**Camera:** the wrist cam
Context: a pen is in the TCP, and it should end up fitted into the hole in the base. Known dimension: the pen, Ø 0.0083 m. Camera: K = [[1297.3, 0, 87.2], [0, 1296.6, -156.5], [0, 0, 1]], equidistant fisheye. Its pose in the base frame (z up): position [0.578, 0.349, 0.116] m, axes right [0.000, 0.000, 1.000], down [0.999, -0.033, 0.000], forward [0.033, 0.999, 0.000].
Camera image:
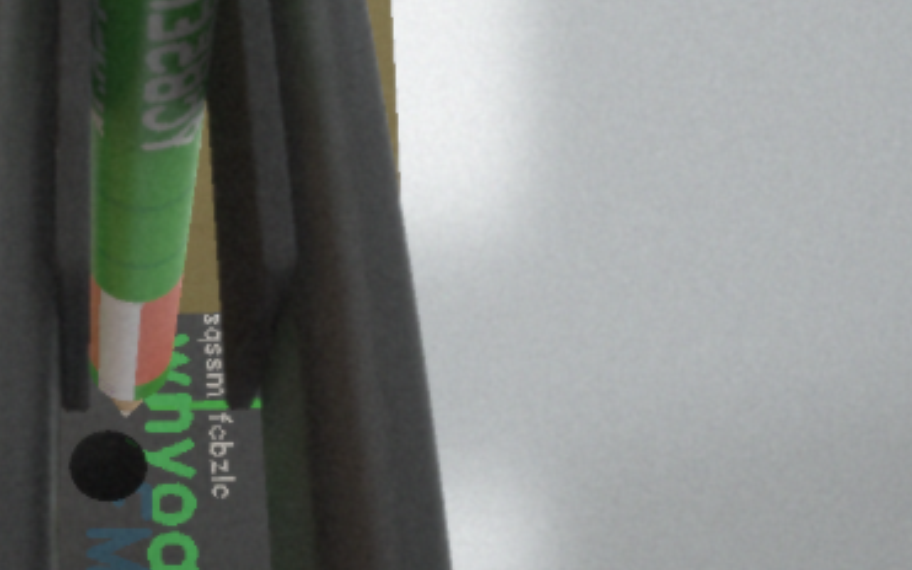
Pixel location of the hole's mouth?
(108, 465)
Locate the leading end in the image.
(126, 412)
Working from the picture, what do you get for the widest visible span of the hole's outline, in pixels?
78 px
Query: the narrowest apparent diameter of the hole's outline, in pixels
71 px
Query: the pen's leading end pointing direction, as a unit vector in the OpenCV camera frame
[0.00, 0.72, 0.69]
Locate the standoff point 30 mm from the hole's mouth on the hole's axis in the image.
(112, 378)
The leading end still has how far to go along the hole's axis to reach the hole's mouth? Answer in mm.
21 mm
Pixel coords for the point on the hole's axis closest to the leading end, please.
(110, 408)
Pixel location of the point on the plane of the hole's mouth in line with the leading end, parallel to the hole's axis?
(121, 469)
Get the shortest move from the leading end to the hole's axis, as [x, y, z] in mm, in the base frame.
[-0.4, 0.4, -1.7]
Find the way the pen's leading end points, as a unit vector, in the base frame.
[0.74, 0.67, 0.00]
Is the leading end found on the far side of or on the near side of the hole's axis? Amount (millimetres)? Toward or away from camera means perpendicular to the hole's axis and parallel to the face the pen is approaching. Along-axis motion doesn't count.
0 mm
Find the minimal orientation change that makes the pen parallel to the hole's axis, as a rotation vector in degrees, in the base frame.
[0, 0, 0]
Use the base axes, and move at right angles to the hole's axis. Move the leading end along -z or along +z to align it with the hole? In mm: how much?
-z, 2 mm
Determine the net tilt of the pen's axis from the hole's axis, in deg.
0.0°
